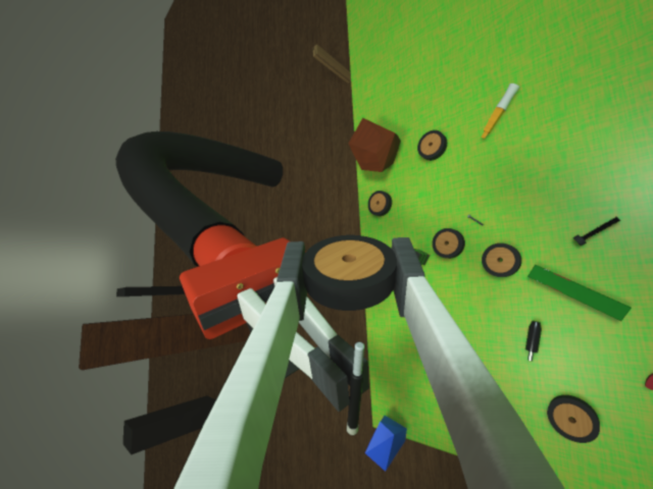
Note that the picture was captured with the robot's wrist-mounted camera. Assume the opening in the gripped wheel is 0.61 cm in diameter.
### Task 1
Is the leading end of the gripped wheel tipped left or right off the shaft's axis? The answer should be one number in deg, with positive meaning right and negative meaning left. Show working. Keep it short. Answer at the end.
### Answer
Leading end at [349, 279]
10 mm back along its center line: [349, 261]
If it were straight, that would be at [350, 261]
The difference has a component of 1.4 px left
At about 2.31 px/mm, that's 1.4 / 2.31 = 0.6 mm
Its rear end leans asin(0.6 / 10) = 3° that way, so its leading end points right
=> 3
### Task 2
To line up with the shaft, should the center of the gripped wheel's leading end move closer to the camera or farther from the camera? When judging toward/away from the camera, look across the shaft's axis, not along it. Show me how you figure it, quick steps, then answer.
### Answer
Leading end at [349, 279], shaft at [359, 345]
Gap along the axis ≈ 30.2 mm
Pushed straight on, it lands at [347, 326]
Its miss has a component of 17.8 px farther from the camera
Scale that way ≈ 1.61 px/mm
Offset = 17.8 / 1.61 = 11.1 mm
=> Closer
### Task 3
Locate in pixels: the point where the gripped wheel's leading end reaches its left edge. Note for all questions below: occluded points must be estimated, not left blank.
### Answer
[305, 278]
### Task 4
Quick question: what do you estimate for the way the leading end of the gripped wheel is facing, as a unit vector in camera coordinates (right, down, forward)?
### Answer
[0.05, 0.84, 0.54]
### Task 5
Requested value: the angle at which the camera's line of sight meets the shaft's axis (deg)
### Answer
39
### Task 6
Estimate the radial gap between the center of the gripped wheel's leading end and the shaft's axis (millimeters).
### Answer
13.0
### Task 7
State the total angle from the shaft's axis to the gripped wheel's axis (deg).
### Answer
4
